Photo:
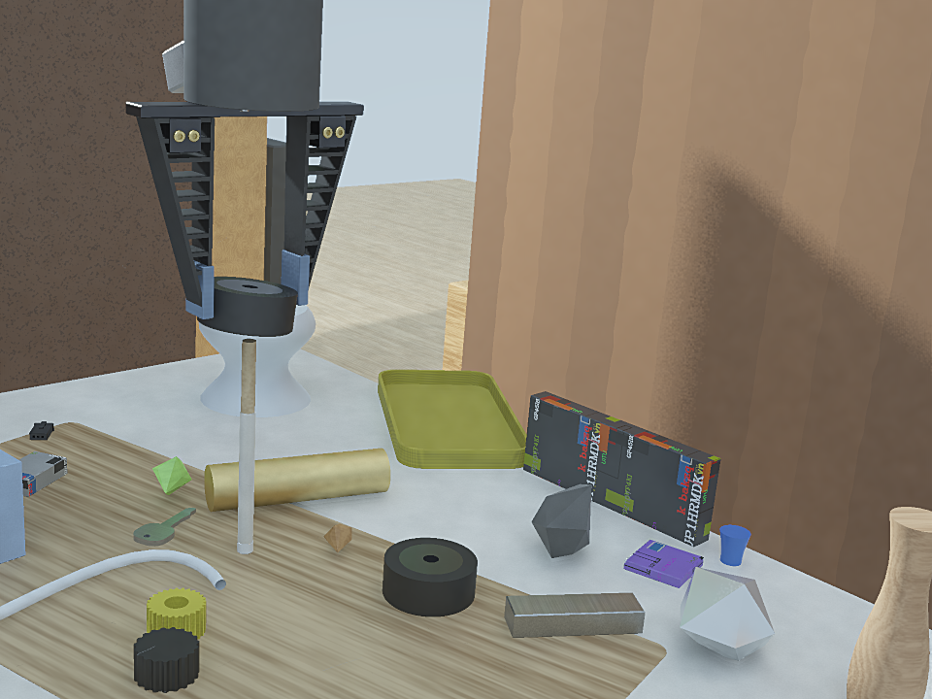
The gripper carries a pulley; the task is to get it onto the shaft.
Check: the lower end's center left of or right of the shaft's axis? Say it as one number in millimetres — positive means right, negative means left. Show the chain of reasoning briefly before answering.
Lower end at (245, 325), shaft at (249, 340)
Gap along the axis ≈ 10.6 mm
Pushed straight on, it lands at (244, 343)
Its miss has a component of 4.5 px left
Scale that way ≈ 1.82 px/mm
Offset = 4.5 / 1.82 = 2.5 mm
Answer: -2.5

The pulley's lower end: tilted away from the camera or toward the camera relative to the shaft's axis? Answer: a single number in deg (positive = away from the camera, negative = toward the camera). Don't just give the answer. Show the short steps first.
If it were straight, the pulley would be seen about 73° from end-on
It's seen about 78° from end-on
Its top leans 78 - 73 = 5° away from the camera, so its lower end points toward the camera
Answer: -5

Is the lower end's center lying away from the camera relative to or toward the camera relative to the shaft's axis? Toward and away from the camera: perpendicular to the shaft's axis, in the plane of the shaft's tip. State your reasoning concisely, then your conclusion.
Lower end at (245, 325), shaft at (249, 340)
Gap along the axis ≈ 10.6 mm
Pushed straight on, it lands at (244, 343)
Its miss has a component of 3.1 px toward the camera
Scale that way ≈ 0.53 px/mm
Offset = 3.1 / 0.53 = 5.8 mm
Answer: Toward

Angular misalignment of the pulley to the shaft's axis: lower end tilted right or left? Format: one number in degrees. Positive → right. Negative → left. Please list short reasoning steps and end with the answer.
Lower end at (245, 325)
20 mm back along its center line: (249, 289)
If it were straight, that would be at (245, 290)
The difference has a component of 3.8 px right
At about 1.86 px/mm, that's 3.8 / 1.86 = 2.0 mm
Its top leans asin(2.0 / 20) = 6° that way, so its lower end points left
Answer: -6
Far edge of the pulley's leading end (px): (244, 315)
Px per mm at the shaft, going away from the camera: 0.5
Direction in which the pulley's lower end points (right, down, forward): [-0.16, 0.97, 0.20]
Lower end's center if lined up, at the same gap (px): (249, 322)
